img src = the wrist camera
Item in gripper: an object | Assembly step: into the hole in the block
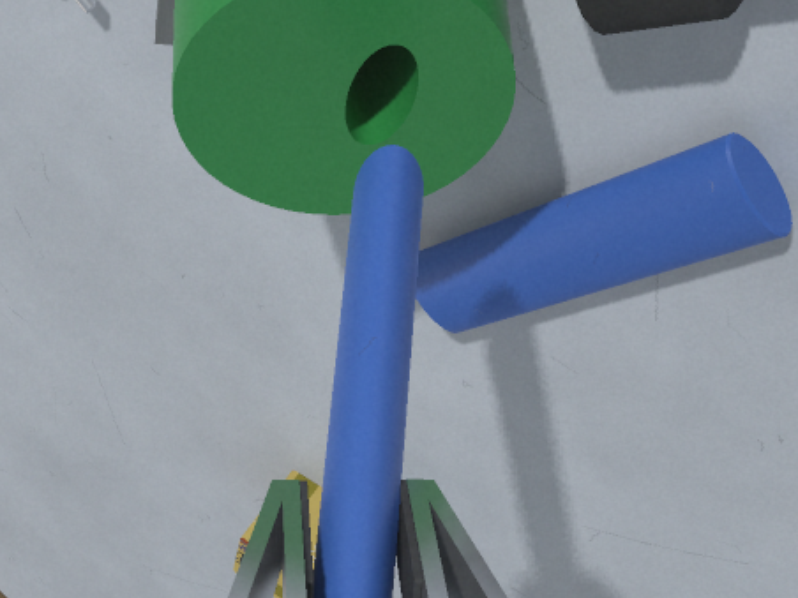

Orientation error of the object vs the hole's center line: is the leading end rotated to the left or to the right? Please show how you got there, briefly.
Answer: Leading end at x=388, y=193
50 mm back along its center line: x=362, y=481
If it were straight, that would be at x=405, y=485
The difference has a component of 43.3 px to the left
At about 7.48 px/mm, that's 43.3 / 7.48 = 5.8 mm
Its rear end leans asin(5.8 / 50) = 7° that way, so its leading end points to the right
Answer: Right
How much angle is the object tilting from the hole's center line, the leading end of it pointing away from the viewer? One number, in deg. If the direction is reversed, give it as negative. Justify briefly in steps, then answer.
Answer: If it were straight, the object would be seen about 50° from end-on
It's seen about 49° from end-on
Its rear end leans 50 - 49 = 1° toward the viewer, so its leading end points away from the viewer
Answer: 1
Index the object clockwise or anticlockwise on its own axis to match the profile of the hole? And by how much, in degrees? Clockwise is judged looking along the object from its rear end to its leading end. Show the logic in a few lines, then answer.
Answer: Across its leading end, its midline runs from x=357, y=190 to x=419, y=195
Matched to the hole, that would run from x=358, y=187 to x=418, y=198
So it's rolled about 8° anticlockwise
Answer: Clockwise, 8 degrees
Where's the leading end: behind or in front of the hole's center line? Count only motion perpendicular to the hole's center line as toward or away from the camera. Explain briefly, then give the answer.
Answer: Leading end at x=388, y=193, hole at x=381, y=97
Gap along the axis ≈ 20.1 mm
Pushed straight in, it lands at x=382, y=91
Its miss has a component of 5.1 px toward the viewer
Scale that way ≈ 4.61 px/mm
Offset = 5.1 / 4.61 = 1.1 mm
Answer: In front
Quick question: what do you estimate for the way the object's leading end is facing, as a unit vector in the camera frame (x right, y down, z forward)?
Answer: [0.11, -0.89, 0.45]
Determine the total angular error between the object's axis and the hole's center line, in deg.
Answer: 7 degrees
